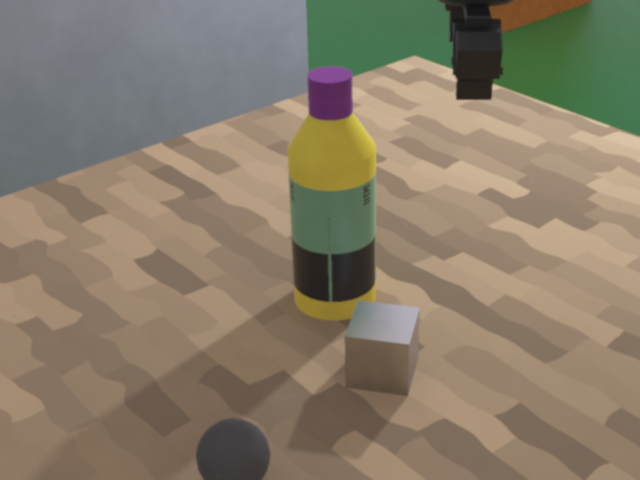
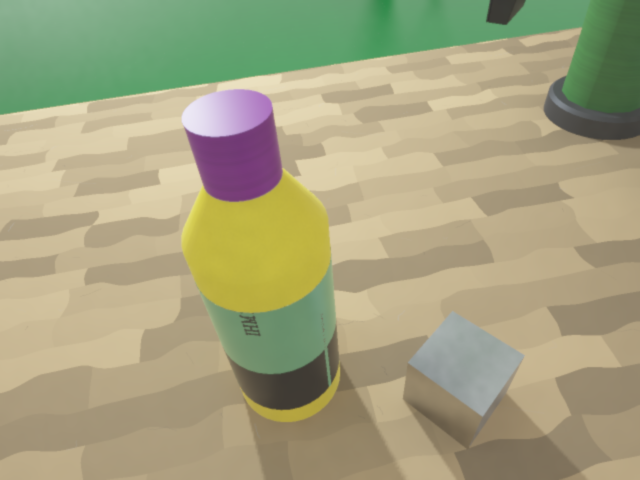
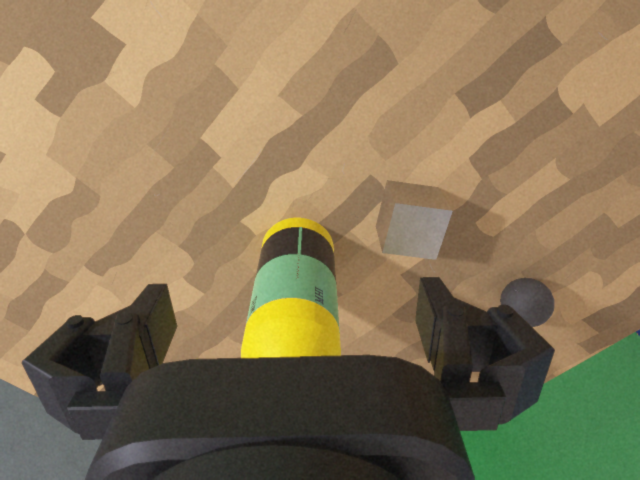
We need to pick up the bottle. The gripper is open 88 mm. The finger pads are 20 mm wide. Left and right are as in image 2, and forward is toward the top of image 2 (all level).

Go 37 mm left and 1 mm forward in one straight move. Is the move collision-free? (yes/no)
yes
